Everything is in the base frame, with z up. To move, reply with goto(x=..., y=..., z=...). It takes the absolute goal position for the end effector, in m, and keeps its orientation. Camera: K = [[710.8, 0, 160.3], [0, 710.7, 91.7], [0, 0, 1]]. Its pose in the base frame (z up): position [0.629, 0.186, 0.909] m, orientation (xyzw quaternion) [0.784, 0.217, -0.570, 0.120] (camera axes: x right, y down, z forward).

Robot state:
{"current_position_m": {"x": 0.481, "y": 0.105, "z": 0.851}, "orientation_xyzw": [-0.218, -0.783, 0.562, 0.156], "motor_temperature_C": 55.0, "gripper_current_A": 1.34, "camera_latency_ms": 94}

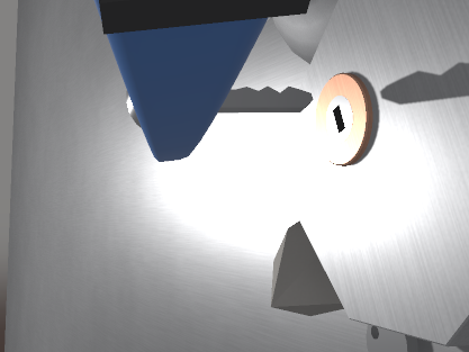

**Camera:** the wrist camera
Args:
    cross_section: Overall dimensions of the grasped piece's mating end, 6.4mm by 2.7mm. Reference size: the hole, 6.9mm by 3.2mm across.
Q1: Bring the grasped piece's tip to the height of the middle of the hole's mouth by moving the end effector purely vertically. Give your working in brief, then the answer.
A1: Now at {"x": 0.481, "y": 0.105, "z": 0.851}
Move by {"x": 0.000, "y": 0.000, "z": -0.008}
x: 0.481 + 0.000 = 0.481
y: 0.105 + 0.000 = 0.105
z: 0.851 - 0.008 = 0.843
Answer: goto(x=0.481, y=0.105, z=0.843)
